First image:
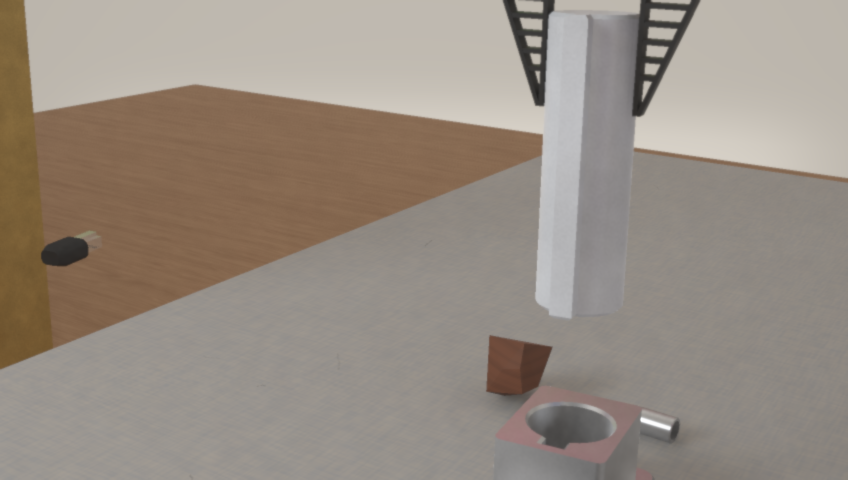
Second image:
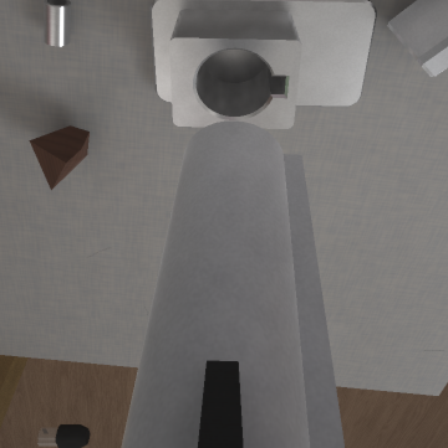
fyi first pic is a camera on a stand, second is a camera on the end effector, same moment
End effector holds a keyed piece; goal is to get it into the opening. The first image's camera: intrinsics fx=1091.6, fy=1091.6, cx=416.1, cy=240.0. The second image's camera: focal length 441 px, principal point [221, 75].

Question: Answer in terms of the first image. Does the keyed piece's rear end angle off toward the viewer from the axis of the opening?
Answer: no
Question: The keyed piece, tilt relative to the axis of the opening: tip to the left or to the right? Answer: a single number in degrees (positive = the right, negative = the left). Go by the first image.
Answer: 0.7
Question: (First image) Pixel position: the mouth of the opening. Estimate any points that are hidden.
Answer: [570, 421]
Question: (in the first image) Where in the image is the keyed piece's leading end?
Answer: [578, 304]
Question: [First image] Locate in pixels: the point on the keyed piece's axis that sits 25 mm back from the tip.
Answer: [583, 228]
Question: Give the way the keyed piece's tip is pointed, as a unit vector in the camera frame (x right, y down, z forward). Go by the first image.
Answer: [-0.02, 0.97, 0.26]
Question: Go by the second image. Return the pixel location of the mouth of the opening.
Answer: [234, 85]
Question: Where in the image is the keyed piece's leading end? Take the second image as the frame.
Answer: [233, 159]
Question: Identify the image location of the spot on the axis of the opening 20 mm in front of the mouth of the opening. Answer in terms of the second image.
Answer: [234, 116]
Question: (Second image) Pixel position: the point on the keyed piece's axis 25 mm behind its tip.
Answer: [229, 230]
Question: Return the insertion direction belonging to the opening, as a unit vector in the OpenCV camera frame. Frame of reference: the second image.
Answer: [0.03, -0.47, 0.88]
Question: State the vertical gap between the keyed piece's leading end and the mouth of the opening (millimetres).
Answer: 41.4
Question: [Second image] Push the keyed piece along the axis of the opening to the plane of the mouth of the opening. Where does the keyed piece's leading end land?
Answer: [234, 86]
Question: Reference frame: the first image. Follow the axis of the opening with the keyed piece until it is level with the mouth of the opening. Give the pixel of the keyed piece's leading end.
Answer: [570, 421]
